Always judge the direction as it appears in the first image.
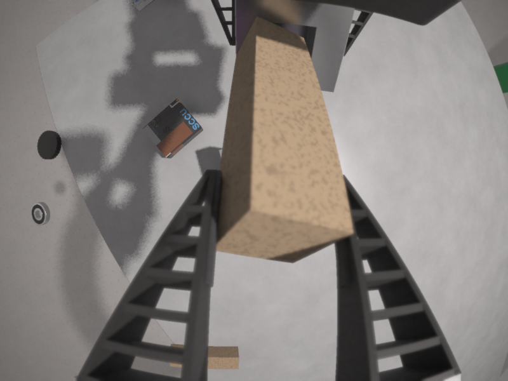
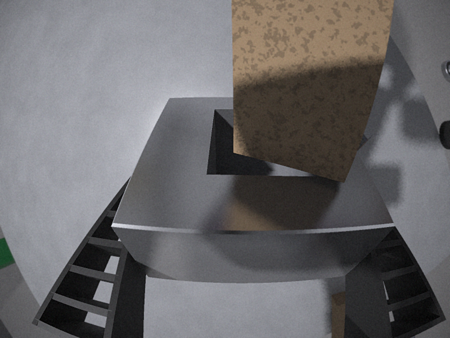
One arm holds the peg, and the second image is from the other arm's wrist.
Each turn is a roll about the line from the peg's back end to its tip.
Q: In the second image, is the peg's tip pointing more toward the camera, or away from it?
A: away
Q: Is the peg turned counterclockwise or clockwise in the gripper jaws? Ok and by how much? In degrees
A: clockwise, 24°
